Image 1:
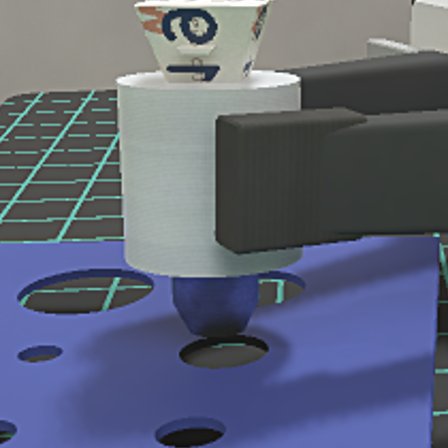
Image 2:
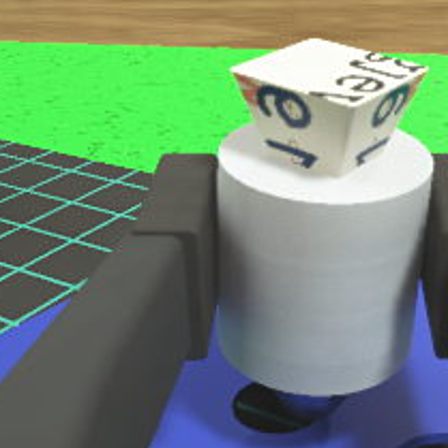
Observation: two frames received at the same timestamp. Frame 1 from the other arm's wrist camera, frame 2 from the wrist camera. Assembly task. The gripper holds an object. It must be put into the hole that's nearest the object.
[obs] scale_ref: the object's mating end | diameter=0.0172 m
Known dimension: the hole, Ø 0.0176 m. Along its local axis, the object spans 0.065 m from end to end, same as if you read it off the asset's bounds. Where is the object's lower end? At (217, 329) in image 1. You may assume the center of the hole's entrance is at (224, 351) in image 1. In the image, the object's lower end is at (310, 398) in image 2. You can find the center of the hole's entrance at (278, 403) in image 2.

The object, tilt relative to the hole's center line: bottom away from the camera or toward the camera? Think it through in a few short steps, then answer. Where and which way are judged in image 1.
Bottom at (217, 329)
50 mm back along its center line: (209, 79)
If it were straight, that would be at (197, 83)
The difference has a component of 4.2 px away from the camera
At about 1.03 px/mm, that's 4.2 / 1.03 = 4.1 mm
Its upper end leans asin(4.1 / 50) = 5° that way, so its bottom points toward the camera
=> toward

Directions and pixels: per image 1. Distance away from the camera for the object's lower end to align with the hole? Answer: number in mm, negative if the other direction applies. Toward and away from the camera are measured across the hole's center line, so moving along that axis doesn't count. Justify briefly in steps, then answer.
Image 1: bottom at (217, 329), hole at (224, 351)
Image 2: bottom at (310, 398), hole at (278, 403)
Let g be the gap along the axis, d the offset away from image 1's camera, and s the offset to the right in image 1
s ≈ -1.0 mm
In image 1 it looks 4.5 mm out along the axis: 0.93 g + 0.37 d = 4.5
In image 2 it looks 5.9 mm across the axis (right is positive): 0.89 d - 0.45 s = 5.9
Solving: g = 2.4 mm, d = 6.1 mm
=> -6.1

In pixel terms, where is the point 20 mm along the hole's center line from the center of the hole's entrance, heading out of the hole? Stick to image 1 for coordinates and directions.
(216, 255)

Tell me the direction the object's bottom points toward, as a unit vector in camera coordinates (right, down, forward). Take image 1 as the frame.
[-0.01, 0.97, 0.25]

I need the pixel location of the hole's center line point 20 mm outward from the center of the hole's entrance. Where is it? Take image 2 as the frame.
(276, 310)

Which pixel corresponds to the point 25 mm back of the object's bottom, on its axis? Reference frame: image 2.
(317, 284)

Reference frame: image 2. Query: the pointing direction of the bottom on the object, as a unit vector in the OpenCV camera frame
[-0.06, 0.92, 0.40]

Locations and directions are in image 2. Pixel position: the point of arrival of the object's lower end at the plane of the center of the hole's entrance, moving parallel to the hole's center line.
(310, 409)

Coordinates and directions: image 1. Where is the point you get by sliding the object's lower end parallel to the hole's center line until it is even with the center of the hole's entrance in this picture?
(218, 340)

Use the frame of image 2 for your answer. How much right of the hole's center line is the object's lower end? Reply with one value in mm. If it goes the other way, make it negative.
5.9

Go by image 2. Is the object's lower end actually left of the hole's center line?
no
